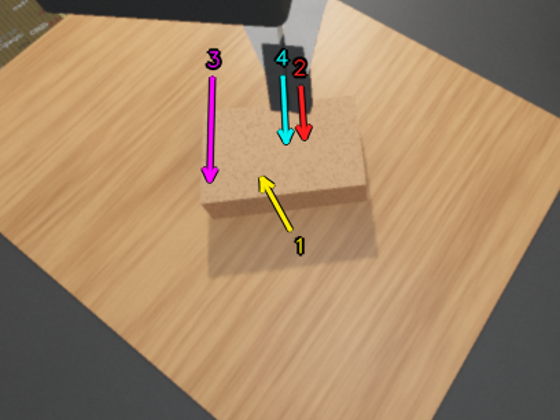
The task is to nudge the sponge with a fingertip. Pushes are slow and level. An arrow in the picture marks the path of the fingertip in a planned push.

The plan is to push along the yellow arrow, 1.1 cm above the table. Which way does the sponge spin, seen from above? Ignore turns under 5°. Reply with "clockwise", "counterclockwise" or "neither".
clockwise
